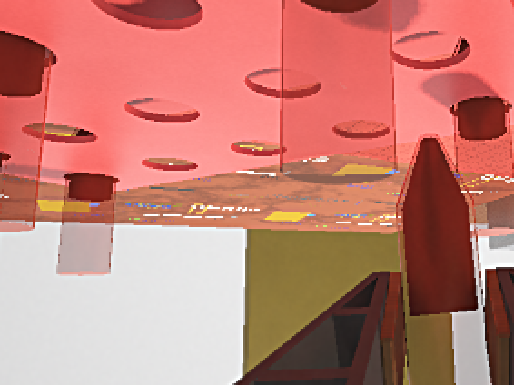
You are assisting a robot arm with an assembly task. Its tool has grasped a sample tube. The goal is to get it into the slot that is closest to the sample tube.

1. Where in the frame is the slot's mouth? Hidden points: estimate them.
[430, 51]
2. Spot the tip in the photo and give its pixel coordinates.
[428, 136]
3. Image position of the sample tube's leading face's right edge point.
[438, 135]
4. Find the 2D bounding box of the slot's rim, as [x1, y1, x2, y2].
[389, 31, 470, 69]
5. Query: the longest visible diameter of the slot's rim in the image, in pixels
81
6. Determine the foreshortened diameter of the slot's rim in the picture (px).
38
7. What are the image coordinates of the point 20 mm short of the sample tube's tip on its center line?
[436, 228]
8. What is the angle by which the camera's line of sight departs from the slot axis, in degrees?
63.0
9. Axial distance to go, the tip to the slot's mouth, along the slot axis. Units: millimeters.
20 mm
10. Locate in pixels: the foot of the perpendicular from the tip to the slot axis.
[434, 137]
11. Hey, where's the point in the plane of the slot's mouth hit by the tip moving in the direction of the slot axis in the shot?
[424, 50]
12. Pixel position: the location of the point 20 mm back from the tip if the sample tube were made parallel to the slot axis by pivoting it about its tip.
[433, 228]
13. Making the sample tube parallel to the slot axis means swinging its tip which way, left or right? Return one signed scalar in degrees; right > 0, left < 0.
+2.2
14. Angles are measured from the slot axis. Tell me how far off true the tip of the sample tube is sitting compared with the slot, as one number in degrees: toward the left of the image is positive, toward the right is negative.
2.2°
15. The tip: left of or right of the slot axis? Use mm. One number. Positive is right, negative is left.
-1
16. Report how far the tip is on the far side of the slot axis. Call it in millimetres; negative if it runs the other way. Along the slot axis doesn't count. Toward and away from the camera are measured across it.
-1
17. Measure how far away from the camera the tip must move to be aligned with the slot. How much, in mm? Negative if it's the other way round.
+1
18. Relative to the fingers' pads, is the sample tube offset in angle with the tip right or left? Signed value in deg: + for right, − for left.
-3.0
